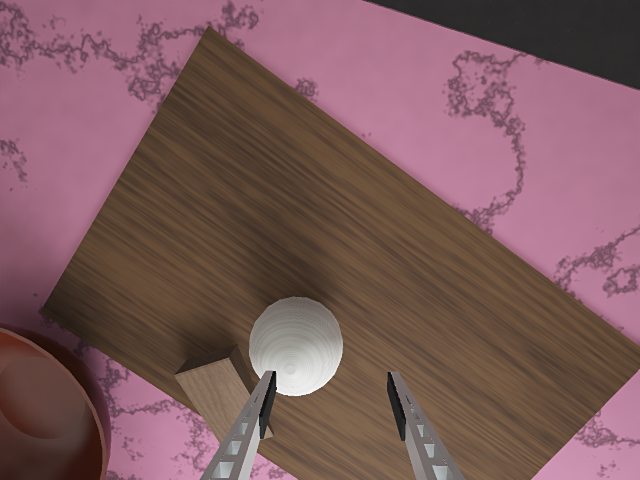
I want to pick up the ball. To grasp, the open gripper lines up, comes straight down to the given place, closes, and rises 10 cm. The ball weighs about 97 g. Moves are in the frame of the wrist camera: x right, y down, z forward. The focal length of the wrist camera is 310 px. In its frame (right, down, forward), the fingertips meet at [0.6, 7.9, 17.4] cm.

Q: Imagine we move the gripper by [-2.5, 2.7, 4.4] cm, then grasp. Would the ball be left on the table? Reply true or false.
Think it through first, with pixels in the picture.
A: Open fingertips: [250, 390] and [338, 391]
Their height above the table: 4.7 cm
Way in: clear.
The fingers overlap it by 1.1 cm from their tips.
They meet a corner or a slope.
That's too steep for friction to hold.
Answer: true
